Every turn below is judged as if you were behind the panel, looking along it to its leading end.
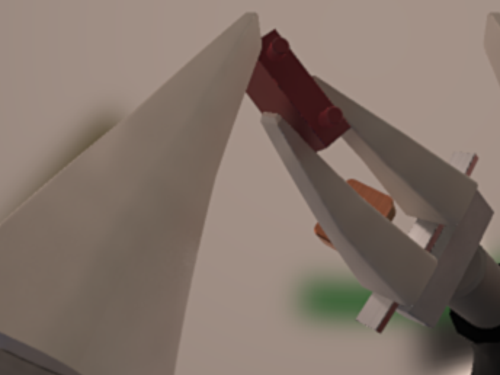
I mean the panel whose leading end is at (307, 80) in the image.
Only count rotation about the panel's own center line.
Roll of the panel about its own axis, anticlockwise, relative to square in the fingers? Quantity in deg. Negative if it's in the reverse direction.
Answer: 13
